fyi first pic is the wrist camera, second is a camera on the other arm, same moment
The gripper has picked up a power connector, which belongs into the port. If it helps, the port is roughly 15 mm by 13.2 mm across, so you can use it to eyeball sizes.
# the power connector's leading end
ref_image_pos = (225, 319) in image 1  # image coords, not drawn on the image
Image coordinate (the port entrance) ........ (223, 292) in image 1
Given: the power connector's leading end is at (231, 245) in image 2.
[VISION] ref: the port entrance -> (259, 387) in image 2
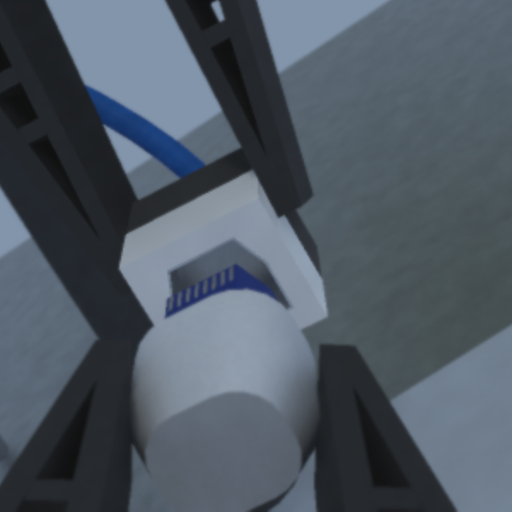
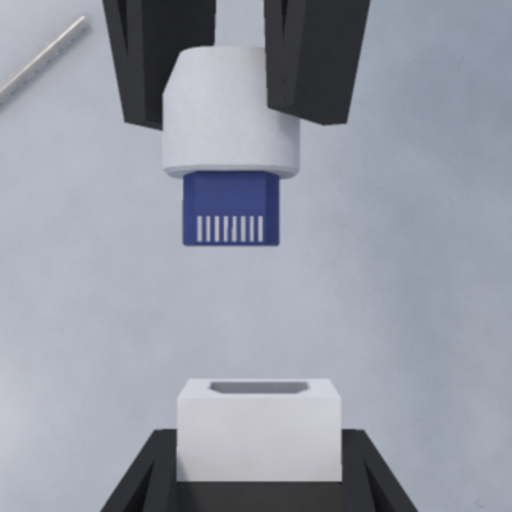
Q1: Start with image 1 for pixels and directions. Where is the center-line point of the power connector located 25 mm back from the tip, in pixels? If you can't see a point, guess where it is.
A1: (223, 439)

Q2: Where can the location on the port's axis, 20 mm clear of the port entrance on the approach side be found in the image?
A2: (222, 367)

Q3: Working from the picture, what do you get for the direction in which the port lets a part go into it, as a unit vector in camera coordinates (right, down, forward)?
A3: [0.02, -0.24, 0.97]

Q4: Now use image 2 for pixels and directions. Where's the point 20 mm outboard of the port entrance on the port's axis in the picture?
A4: (259, 256)

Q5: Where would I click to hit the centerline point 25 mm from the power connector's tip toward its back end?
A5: (231, 78)

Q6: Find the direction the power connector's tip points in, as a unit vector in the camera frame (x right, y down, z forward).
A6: [0.00, 1.00, -0.09]

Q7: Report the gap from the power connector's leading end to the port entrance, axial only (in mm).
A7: 21 mm

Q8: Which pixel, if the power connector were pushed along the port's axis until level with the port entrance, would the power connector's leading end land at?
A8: (231, 393)

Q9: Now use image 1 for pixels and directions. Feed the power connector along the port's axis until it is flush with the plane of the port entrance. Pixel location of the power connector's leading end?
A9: (226, 244)

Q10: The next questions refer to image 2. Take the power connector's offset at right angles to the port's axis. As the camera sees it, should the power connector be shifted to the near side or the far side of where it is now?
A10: the far side

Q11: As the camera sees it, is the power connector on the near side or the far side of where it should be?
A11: the near side

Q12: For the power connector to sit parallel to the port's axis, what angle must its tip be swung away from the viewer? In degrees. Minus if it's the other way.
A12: 0

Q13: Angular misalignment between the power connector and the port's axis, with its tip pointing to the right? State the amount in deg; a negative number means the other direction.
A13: 0

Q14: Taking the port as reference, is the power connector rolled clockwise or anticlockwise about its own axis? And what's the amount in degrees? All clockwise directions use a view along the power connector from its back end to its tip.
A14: 0 deg

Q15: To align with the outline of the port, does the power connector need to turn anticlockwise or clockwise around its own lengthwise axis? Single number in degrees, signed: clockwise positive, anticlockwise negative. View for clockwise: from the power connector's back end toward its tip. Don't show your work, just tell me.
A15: 0

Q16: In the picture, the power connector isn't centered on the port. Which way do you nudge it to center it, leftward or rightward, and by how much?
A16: Rightward, 4 mm

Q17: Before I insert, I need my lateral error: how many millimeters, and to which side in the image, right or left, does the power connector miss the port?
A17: 4 mm, left

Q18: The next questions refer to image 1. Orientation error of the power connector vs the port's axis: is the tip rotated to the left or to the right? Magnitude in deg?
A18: 0 deg

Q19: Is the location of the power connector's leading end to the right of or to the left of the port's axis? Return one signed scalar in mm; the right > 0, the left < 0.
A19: 0
